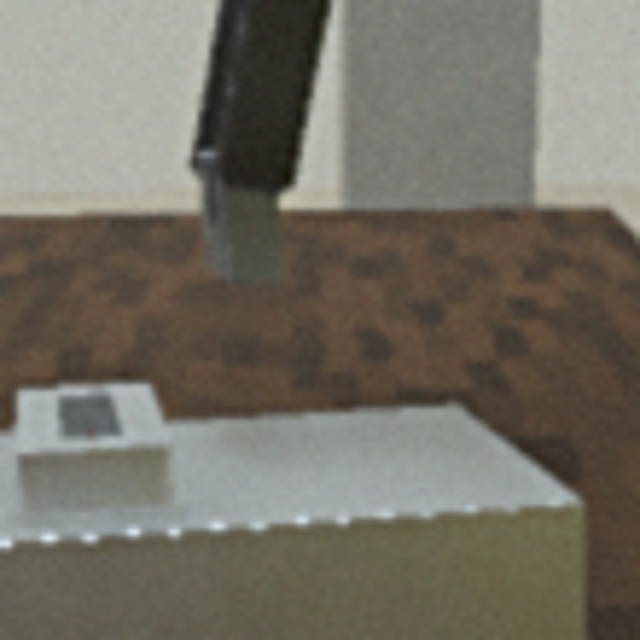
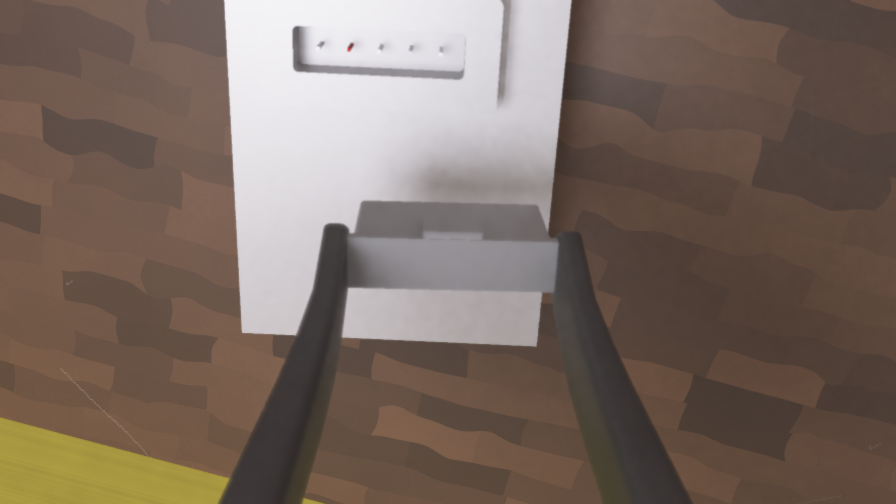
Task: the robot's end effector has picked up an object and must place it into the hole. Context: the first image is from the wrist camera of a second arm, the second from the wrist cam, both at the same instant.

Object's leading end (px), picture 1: (243,274)
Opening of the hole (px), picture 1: (88,415)
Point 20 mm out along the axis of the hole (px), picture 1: (81,288)
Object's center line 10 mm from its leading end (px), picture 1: (239,213)
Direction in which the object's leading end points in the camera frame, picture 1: [0.07, 0.99, 0.14]
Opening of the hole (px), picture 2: (378,53)
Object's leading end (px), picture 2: (449,223)
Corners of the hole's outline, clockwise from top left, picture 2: (291,25), (466,33), (463,80), (292,72)
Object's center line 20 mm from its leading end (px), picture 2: (452,264)
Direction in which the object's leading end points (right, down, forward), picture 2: [-0.02, -0.37, 0.93]
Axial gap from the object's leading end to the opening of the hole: 19.0 mm
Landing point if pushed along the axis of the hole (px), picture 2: (449,189)
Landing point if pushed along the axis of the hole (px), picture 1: (247,386)
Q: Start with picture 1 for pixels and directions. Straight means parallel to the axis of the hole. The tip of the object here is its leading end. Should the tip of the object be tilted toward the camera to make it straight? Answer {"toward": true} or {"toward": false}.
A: {"toward": false}
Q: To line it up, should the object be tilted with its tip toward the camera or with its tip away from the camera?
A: Tilt it 2° with its tip away from the camera.
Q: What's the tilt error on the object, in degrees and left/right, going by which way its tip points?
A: 2° right
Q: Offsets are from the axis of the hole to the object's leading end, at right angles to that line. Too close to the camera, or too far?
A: Too far.
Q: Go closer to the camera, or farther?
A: Closer.
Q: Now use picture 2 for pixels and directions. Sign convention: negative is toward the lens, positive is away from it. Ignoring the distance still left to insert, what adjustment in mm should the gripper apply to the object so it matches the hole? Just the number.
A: -25.2
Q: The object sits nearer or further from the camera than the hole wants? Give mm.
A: Further, 25.2 mm.
